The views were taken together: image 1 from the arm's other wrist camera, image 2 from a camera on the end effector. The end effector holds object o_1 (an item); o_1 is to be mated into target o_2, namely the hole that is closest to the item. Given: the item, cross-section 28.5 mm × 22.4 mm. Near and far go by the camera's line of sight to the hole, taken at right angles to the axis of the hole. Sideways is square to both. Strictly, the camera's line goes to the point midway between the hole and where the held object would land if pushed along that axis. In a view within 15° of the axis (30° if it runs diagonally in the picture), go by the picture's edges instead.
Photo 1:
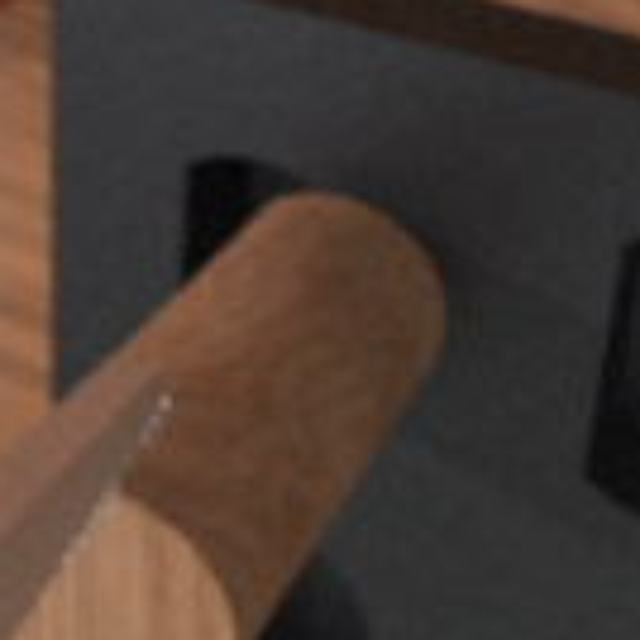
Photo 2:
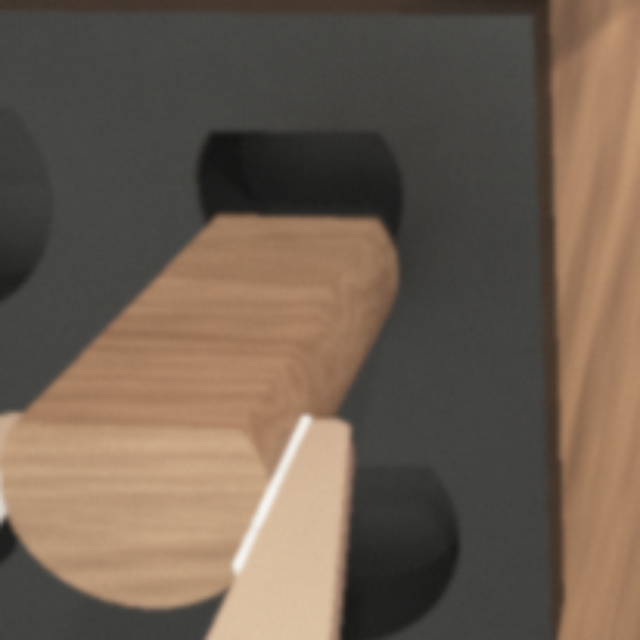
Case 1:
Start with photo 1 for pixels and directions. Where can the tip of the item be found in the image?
[331, 300]

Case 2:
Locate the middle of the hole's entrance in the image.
[251, 271]

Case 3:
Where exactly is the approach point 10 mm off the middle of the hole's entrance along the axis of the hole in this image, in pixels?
[211, 309]

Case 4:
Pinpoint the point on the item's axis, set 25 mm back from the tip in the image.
[241, 409]

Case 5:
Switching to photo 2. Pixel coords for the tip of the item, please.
[302, 268]

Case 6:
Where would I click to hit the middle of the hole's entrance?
[299, 192]

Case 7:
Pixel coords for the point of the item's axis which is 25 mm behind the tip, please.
[243, 347]

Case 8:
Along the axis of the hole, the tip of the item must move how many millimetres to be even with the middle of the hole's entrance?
1.7 mm

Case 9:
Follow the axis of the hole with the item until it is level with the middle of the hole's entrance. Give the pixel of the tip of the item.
[305, 264]

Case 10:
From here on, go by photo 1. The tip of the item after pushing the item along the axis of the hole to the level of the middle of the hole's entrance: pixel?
[337, 293]

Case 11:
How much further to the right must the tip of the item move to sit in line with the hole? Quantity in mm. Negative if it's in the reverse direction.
-9.5

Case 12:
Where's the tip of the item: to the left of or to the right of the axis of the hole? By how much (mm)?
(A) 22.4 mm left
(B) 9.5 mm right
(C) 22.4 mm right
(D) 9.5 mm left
B
